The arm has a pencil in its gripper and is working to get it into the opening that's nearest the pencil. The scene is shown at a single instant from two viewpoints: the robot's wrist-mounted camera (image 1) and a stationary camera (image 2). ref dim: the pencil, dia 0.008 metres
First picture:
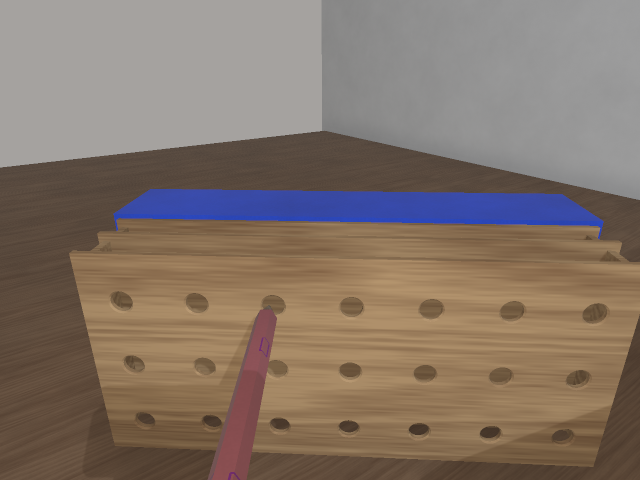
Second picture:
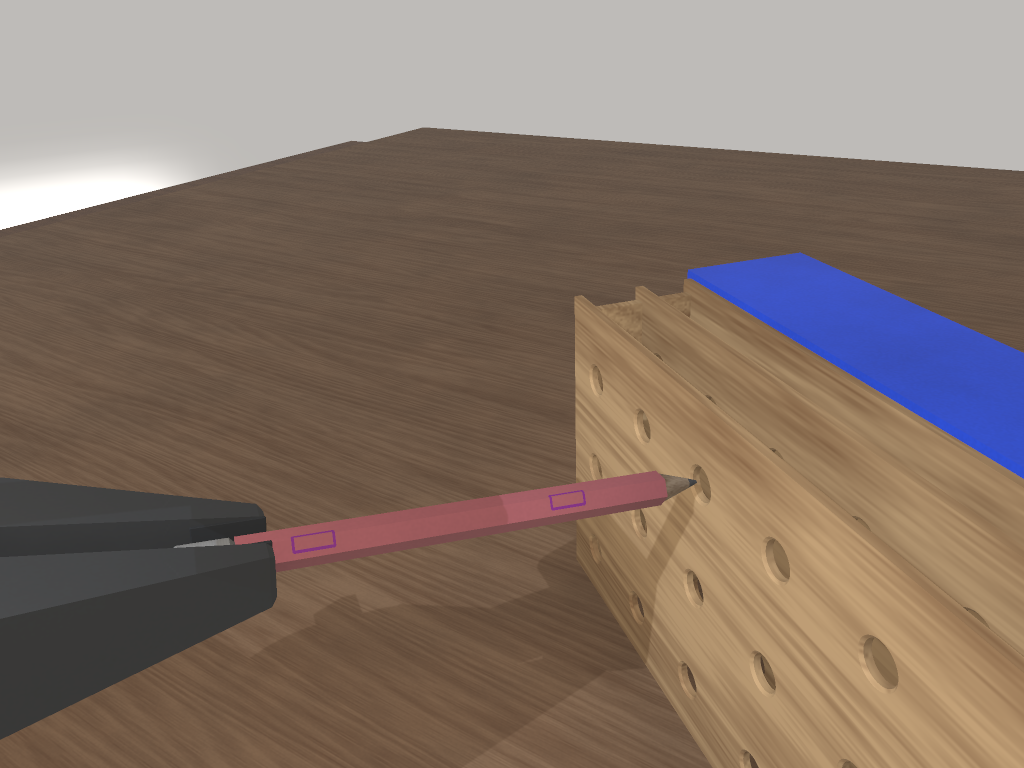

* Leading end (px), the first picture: (269,306)
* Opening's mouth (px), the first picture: (273,306)
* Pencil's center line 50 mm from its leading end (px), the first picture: (250,382)
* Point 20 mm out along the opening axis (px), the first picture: (263,336)
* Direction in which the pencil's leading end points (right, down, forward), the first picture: [-0.01, -0.27, 0.96]
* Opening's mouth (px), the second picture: (699,485)
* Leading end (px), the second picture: (695,481)
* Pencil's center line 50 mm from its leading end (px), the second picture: (498,514)
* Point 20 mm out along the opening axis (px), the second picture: (621,502)
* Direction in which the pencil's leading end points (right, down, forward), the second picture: [0.93, -0.10, 0.36]
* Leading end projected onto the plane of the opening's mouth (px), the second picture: (696,481)
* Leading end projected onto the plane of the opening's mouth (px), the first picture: (269,305)

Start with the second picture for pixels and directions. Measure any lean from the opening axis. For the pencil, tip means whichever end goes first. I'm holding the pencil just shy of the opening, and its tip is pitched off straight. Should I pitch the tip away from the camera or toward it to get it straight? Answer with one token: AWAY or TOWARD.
TOWARD

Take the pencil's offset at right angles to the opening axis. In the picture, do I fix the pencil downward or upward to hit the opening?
Fix it downward in the picture.

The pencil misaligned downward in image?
No

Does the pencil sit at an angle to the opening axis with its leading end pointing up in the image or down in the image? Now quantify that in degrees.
Down, 3°

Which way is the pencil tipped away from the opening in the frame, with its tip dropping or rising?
dropping

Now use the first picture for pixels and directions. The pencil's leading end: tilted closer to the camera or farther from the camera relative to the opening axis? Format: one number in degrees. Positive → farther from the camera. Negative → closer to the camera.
7

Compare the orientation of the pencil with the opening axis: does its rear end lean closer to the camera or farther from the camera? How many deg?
Closer, 7°
